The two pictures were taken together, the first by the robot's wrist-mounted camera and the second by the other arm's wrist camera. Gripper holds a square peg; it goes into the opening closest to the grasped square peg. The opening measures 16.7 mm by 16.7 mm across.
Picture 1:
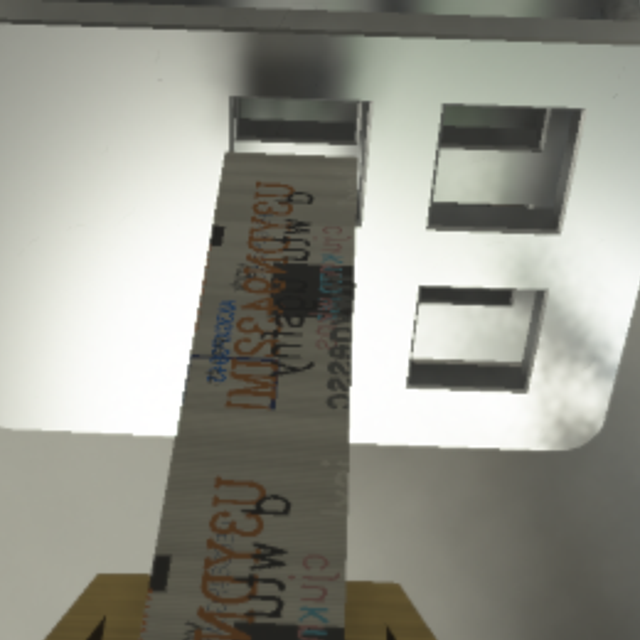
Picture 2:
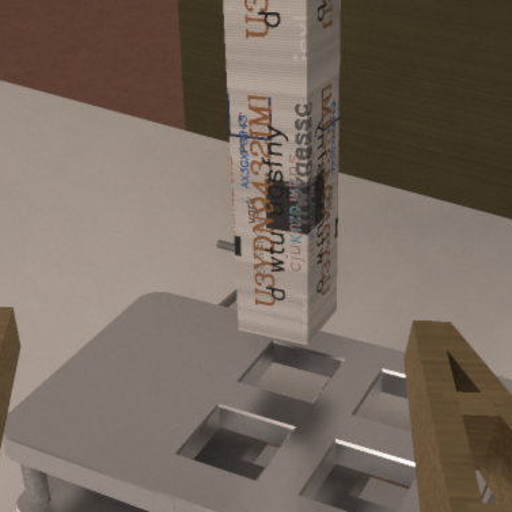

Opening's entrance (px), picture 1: (297, 164)
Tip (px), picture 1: (289, 214)
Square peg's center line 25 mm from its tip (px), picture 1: (277, 329)
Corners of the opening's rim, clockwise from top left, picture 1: (233, 99), (369, 104), (358, 224), (231, 219)
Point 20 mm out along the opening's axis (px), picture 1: (296, 250)
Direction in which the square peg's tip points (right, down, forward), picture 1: [0.08, -0.69, 0.72]
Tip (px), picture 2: (288, 319)
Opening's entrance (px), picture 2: (291, 370)
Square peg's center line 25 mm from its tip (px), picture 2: (286, 209)
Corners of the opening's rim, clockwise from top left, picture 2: (273, 341), (342, 359), (311, 401), (239, 380)
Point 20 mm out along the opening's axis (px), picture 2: (292, 290)
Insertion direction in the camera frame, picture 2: [0.05, 0.84, 0.54]
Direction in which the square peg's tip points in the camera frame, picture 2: [0.06, 0.86, 0.50]
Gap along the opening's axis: 13 mm
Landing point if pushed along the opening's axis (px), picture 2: (288, 368)
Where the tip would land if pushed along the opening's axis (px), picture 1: (290, 162)
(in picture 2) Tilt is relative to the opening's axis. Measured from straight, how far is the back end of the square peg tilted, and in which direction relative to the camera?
2.8°, away from the camera
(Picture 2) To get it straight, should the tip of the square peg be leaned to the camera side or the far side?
Lean it 2.8° to the far side.
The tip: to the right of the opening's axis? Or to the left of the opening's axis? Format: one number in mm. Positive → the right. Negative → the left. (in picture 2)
-1
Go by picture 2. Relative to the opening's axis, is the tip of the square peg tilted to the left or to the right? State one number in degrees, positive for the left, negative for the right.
-0.9
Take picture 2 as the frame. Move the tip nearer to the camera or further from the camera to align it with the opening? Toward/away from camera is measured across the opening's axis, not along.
Nearer
